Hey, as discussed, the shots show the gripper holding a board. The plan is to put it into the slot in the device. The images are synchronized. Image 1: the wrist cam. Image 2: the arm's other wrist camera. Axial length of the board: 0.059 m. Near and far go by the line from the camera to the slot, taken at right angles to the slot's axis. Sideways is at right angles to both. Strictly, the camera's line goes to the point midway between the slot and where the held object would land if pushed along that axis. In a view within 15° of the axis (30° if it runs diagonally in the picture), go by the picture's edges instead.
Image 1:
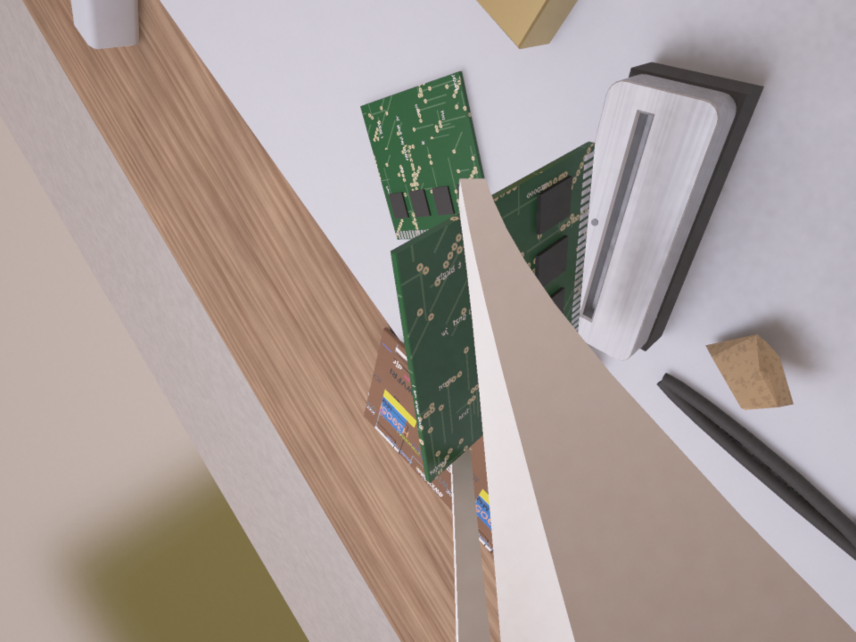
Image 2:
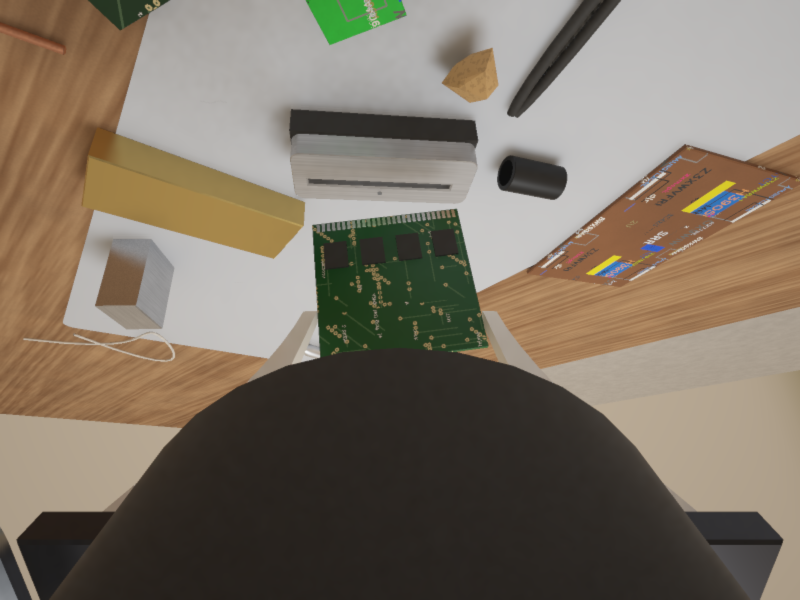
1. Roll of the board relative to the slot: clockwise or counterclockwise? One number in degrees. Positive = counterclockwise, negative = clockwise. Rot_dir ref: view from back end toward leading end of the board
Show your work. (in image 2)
Across its leading end, its midline runs from (314, 225) to (454, 209)
Matched to the slot, that would run from (313, 220) to (453, 214)
So it's rolled about 7° counterclockwise
Answer: 7
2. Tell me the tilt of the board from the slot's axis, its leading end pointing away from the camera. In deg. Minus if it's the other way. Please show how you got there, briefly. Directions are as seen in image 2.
If it were straight, the board would be seen about 55° from end-on
It's seen about 55° from end-on
Its back end leans 55 - 55 = 0°
Answer: 0
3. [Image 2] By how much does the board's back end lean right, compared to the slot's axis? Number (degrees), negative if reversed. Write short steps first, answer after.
Leading end at (385, 217)
50 mm back along its center line: (402, 334)
If it were straight, that would be at (389, 334)
The difference has a component of 12.6 px right
At about 2.83 px/mm, that's 12.6 / 2.83 = 4.5 mm
Its back end leans asin(4.5 / 50) = 5° that way, so its leading end points left
Answer: 5
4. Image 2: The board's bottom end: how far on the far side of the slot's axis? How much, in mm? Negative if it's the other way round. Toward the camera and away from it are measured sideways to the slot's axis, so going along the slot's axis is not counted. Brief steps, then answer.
Image 2: leading end at (385, 217), slot at (380, 185)
Image 1: leading end at (582, 258), slot at (611, 228)
Let g be the gap along the axis, d the offset away from image 2's camera, and s the offset to the right in image 2
s ≈ 1.5 mm
In image 2 it looks 12.5 mm out along the axis: 0.77 g + 0.63 d = 12.5
In image 1 it looks 2.4 mm across the axis (down is positive): -0.71 d + 0.7 s = 2.4
Solving: g = 17.8 mm, d = -1.9 mm
Answer: -1.9
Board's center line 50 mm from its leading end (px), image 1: (444, 362)
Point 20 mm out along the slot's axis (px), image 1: (571, 253)
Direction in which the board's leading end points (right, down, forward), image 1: [0.70, -0.48, 0.53]
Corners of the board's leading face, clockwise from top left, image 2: (314, 224), (454, 208), (454, 210), (314, 226)
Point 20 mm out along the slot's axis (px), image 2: (381, 224)
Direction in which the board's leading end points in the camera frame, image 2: [-0.13, -0.90, 0.42]
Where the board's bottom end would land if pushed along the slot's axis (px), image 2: (383, 182)
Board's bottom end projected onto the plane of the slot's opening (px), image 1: (617, 235)
